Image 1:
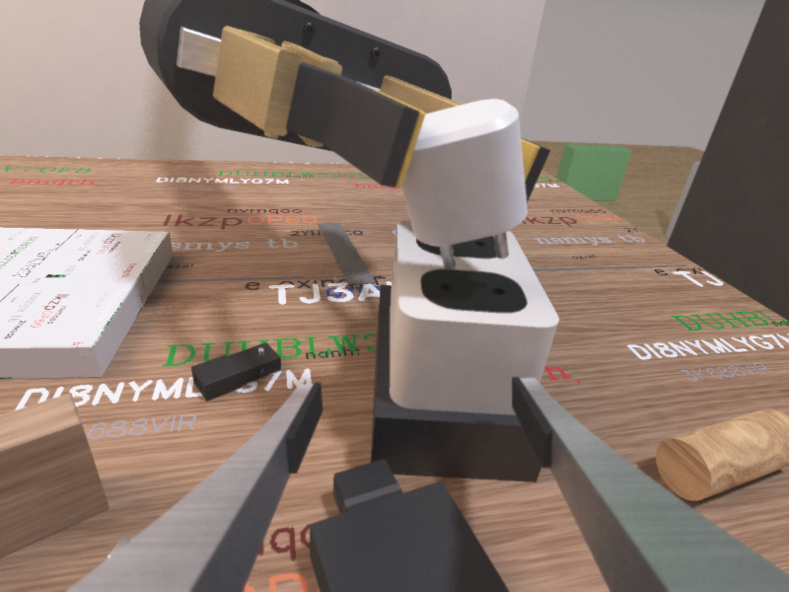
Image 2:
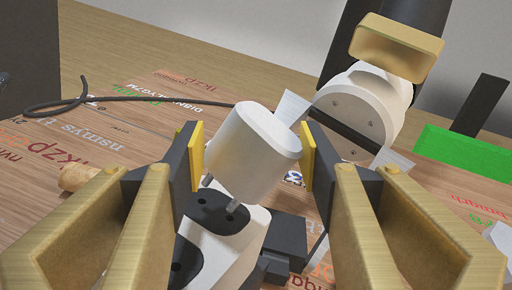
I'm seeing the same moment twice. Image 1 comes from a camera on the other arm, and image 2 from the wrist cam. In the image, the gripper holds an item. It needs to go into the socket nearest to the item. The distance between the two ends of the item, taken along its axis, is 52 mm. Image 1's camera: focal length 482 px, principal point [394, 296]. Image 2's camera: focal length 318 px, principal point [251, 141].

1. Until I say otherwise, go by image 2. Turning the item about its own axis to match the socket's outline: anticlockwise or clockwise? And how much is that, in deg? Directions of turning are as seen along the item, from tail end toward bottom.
anticlockwise, 0.1 deg

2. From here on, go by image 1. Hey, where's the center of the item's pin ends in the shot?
[476, 261]

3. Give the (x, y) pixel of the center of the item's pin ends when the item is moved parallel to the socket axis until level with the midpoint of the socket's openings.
[471, 286]

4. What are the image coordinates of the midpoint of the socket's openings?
[472, 289]

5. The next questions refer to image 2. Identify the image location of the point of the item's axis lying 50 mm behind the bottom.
[270, 128]

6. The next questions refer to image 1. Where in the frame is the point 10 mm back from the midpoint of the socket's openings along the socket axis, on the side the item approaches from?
[477, 265]

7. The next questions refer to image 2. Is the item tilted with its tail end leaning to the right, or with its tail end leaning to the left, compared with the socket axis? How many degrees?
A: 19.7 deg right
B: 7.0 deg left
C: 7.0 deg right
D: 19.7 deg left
A

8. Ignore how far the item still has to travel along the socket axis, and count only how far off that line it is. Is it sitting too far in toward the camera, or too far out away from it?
Too far in toward the camera

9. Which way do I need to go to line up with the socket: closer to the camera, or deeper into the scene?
Deeper into the scene.

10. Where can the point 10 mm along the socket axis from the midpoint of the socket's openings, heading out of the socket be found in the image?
[218, 195]

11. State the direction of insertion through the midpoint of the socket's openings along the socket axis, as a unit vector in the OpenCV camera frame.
[-0.23, 0.86, 0.45]

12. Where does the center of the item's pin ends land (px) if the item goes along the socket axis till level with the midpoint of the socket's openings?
[213, 211]

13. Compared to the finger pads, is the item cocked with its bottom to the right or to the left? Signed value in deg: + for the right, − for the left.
-33.0

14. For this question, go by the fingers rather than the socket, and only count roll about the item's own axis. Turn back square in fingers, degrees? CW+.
-32.3°

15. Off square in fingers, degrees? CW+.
+32.3°

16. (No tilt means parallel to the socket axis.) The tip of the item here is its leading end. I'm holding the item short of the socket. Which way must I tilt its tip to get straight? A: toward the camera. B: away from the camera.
A

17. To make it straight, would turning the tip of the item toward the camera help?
Yes

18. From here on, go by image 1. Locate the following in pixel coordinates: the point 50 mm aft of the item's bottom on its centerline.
[452, 125]

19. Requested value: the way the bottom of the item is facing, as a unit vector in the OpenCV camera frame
[0.24, 0.78, 0.58]

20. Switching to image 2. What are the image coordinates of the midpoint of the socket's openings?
[215, 209]

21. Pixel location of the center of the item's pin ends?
[216, 197]

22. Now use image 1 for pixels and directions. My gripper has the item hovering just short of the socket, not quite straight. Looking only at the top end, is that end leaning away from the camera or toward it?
Toward the camera.

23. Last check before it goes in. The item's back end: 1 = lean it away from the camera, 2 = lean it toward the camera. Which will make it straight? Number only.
1
